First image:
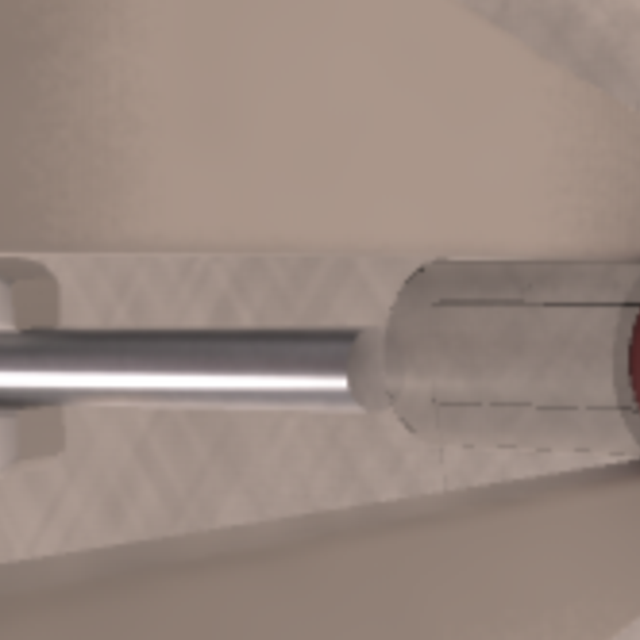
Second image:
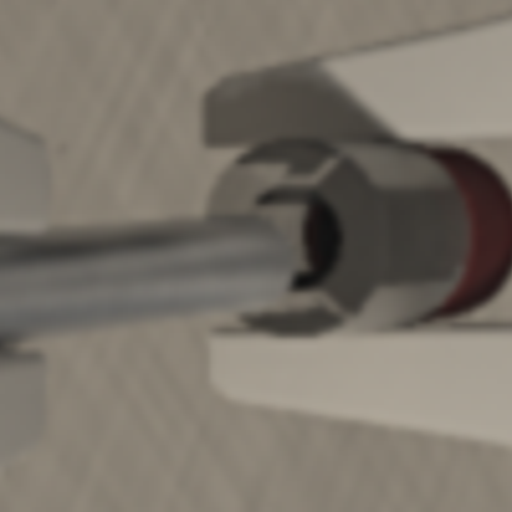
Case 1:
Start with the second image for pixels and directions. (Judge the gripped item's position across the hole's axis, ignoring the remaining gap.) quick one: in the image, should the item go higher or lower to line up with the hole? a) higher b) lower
a
